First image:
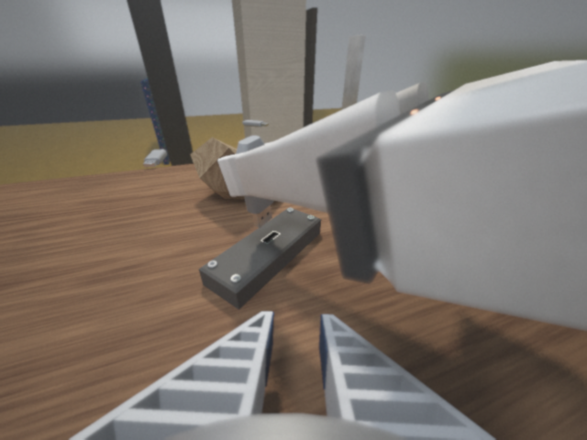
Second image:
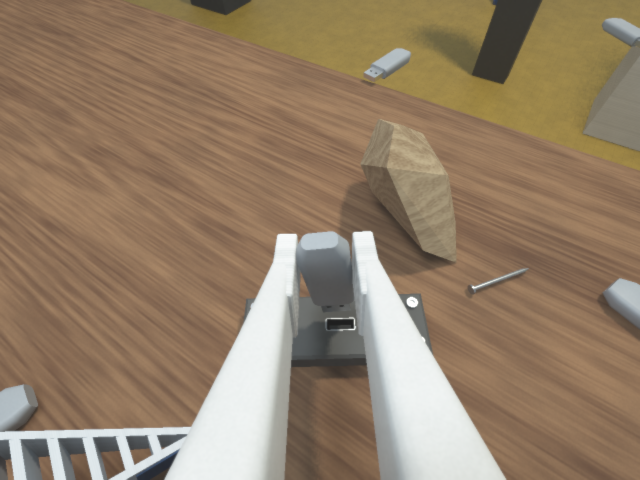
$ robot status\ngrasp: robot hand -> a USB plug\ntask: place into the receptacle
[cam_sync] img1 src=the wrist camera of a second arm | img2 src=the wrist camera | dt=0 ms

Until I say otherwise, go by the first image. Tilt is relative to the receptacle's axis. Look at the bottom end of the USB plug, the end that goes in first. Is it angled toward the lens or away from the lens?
away
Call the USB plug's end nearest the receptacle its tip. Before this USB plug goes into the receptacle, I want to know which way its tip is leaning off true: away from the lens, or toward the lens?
Away from the lens
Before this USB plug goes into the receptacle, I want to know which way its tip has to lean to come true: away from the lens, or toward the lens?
Toward the lens
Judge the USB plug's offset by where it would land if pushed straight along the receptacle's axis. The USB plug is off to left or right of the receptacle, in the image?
Left
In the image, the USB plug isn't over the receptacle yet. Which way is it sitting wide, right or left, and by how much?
Left, 3.9 mm
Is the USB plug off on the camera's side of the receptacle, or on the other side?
the other side
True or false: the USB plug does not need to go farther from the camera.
True
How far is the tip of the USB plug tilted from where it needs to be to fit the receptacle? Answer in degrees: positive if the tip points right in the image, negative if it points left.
+4°
